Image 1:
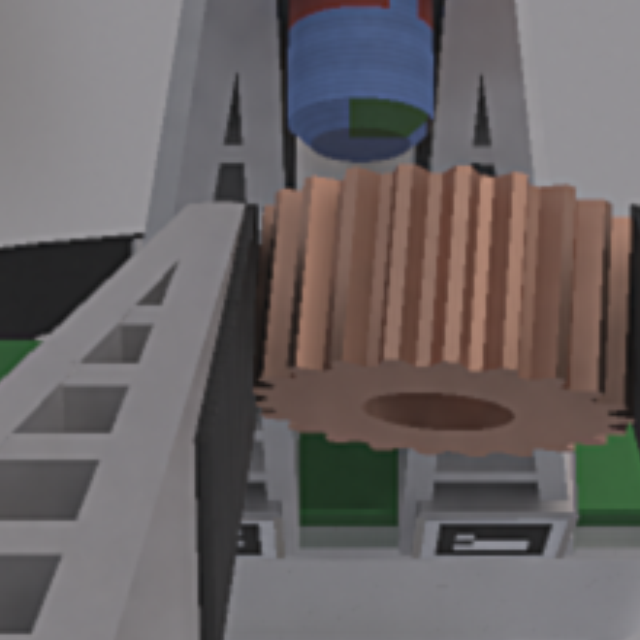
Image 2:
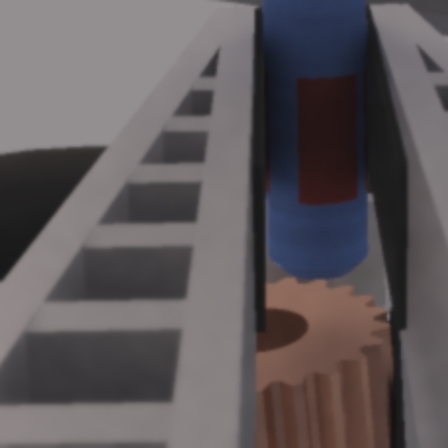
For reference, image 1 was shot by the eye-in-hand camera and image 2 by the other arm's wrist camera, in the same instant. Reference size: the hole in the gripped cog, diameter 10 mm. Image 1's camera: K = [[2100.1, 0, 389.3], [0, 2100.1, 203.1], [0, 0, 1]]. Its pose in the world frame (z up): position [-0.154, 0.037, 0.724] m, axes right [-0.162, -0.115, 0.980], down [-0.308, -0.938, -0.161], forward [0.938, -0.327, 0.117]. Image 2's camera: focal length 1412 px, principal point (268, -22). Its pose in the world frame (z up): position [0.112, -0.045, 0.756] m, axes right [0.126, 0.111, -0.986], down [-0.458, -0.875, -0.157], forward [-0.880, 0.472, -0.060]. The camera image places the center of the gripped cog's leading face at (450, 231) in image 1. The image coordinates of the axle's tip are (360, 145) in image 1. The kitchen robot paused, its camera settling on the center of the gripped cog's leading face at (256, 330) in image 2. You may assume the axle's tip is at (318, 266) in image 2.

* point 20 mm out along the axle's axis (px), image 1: (361, 439)
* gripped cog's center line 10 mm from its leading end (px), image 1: (440, 374)
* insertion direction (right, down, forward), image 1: [-0.01, -0.95, 0.32]
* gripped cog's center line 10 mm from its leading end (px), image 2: (266, 426)
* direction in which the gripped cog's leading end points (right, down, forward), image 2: [-0.10, -0.98, -0.17]
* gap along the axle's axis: 5 mm
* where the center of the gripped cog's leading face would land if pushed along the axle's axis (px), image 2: (255, 280)
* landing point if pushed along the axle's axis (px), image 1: (449, 161)
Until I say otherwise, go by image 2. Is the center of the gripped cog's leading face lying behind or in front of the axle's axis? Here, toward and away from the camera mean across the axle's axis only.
in front
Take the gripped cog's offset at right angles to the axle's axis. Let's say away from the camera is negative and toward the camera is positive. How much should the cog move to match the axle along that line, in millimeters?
-3 mm
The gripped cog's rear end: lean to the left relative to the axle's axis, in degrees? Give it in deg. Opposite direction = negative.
-4
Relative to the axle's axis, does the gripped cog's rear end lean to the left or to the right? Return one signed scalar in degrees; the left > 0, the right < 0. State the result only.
-4
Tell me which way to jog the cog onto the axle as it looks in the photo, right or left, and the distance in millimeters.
Right, 6 millimeters
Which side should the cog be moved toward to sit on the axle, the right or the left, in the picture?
right
